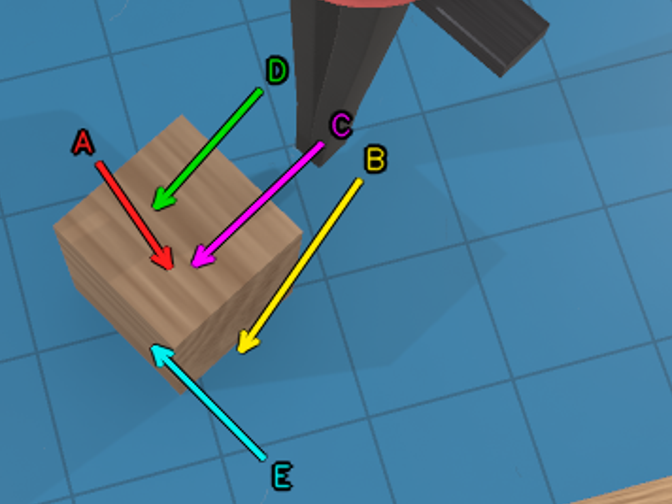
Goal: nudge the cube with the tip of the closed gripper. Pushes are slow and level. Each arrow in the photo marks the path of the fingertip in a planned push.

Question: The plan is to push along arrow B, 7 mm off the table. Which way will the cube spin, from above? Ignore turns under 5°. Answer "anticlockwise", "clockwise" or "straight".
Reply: clockwise

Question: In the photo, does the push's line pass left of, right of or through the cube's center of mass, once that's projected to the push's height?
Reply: Right of it

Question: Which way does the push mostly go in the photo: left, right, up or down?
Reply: down

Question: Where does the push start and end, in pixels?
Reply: From (359, 181) to (241, 349)
